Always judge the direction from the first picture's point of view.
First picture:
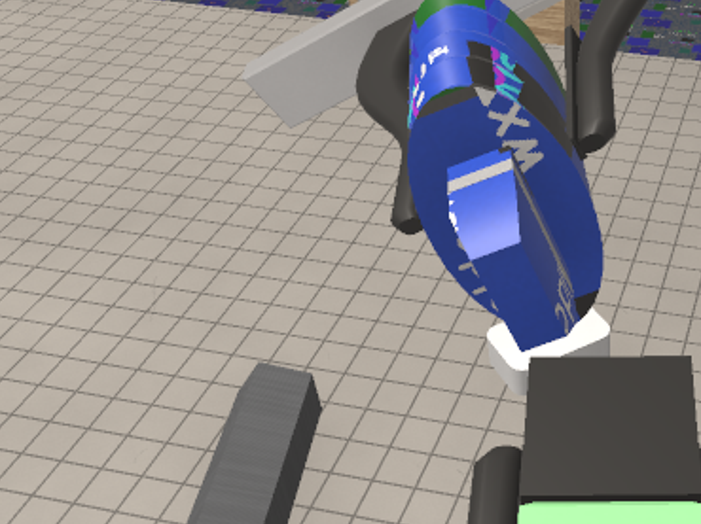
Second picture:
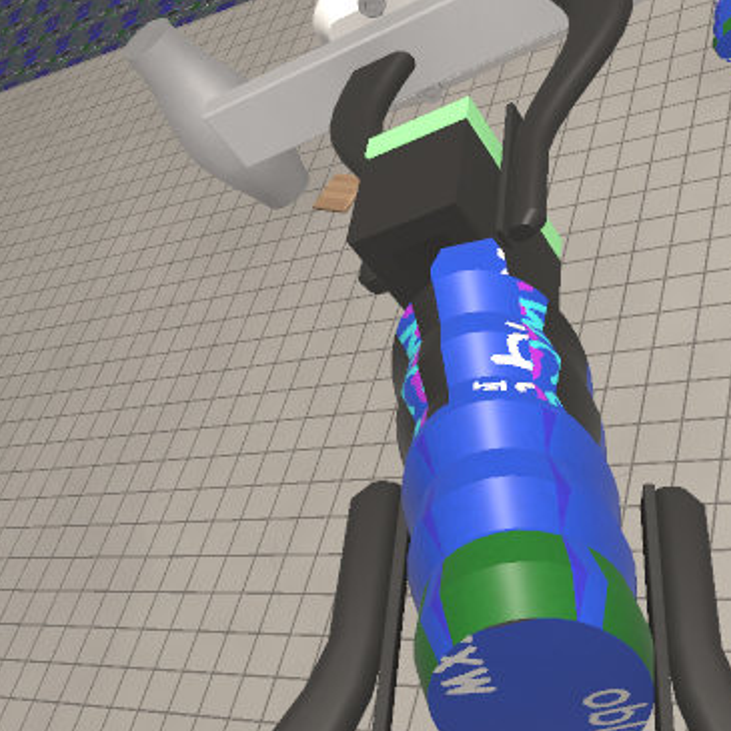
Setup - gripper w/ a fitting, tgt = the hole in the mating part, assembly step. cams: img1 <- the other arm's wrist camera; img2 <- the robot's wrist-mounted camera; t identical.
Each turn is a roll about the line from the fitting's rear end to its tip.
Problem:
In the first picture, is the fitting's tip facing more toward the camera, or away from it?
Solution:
toward
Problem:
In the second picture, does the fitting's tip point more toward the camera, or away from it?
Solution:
away
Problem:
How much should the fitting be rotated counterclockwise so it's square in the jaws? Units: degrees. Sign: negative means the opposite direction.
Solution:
10
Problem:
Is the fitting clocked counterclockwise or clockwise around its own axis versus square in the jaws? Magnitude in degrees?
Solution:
clockwise, 10 degrees
